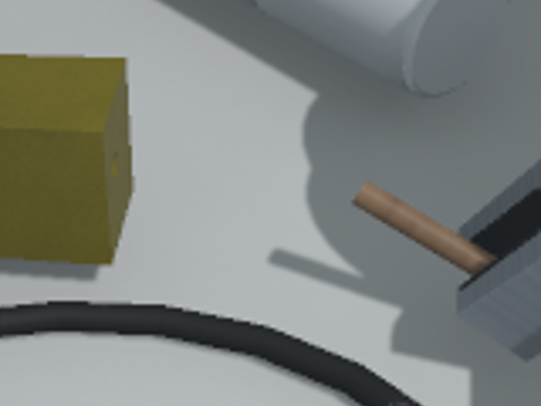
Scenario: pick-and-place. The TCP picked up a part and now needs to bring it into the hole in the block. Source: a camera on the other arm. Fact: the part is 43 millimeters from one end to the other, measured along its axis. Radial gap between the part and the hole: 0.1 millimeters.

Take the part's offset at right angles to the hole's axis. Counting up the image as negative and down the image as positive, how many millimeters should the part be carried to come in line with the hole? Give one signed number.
-2.2 mm
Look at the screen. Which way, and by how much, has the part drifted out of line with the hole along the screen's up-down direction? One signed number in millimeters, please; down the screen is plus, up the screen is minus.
+2.2 mm
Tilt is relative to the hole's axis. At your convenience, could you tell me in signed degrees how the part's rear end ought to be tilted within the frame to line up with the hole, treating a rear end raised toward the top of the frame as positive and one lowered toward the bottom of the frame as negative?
+28°
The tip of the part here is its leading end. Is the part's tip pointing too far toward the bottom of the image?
No
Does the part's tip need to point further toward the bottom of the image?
Yes
